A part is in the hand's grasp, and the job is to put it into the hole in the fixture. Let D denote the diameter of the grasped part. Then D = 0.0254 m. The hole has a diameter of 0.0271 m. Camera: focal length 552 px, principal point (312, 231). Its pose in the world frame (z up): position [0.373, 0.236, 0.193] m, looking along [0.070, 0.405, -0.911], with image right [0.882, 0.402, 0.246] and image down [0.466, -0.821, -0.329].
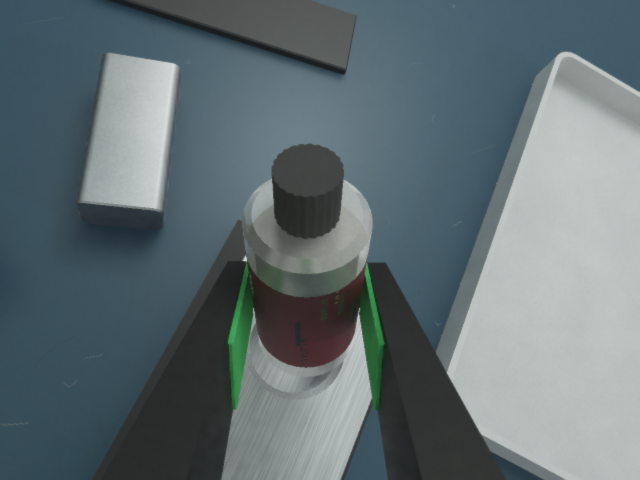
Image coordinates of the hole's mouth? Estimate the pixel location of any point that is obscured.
(295, 345)
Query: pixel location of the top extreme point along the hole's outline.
(296, 300)
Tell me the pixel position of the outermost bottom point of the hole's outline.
(295, 392)
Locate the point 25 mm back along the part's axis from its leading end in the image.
(306, 285)
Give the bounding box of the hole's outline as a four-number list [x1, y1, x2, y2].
[250, 300, 339, 392]
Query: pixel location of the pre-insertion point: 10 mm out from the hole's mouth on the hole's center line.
(303, 340)
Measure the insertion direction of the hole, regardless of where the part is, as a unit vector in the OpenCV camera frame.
[-0.25, 0.33, 0.91]
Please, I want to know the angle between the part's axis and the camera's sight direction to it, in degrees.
26
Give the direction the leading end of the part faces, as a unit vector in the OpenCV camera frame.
[-0.01, 0.60, 0.80]
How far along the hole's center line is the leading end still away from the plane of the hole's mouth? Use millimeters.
Can't tell exactly from nearly end-on: probably 11 to 29 mm. A look from the side would help.
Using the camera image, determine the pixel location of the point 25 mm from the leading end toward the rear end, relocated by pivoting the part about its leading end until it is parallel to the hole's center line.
(332, 316)
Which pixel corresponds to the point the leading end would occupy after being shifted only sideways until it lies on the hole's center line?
(310, 335)
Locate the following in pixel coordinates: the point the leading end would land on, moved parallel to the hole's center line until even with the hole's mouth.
(291, 343)
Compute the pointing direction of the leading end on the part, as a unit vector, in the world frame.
[0.32, -0.17, -0.93]
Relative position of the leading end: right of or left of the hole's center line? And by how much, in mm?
1 mm left
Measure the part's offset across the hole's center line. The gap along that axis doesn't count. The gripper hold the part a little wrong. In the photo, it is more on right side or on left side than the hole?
Left side
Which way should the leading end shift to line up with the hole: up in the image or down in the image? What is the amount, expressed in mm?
0 mm
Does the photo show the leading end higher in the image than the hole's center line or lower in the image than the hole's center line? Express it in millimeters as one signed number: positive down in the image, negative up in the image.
0
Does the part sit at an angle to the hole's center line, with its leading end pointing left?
No
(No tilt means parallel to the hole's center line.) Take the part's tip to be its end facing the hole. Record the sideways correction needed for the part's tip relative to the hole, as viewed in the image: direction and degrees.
Left, 13°
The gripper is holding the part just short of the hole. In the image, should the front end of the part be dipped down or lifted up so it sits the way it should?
up
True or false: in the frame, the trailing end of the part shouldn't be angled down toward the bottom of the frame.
False
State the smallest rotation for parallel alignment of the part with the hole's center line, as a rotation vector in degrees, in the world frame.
[10, 19, 0]
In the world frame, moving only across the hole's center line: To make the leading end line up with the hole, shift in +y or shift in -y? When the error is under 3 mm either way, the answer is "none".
none
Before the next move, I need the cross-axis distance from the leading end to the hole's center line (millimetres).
1
